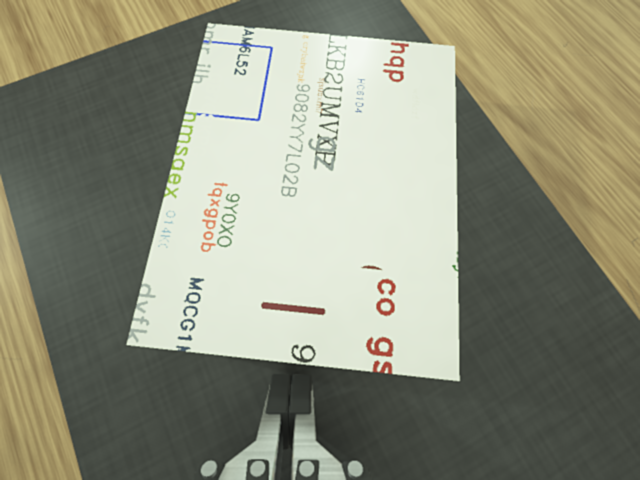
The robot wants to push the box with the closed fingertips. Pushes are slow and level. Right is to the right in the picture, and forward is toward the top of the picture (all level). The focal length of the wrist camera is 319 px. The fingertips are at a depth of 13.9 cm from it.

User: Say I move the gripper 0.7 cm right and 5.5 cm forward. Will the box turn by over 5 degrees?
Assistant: No

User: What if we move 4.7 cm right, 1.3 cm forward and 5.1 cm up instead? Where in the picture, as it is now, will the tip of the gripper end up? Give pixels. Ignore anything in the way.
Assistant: (440, 377)

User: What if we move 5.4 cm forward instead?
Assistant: (294, 269)

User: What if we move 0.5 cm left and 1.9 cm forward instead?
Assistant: (282, 346)
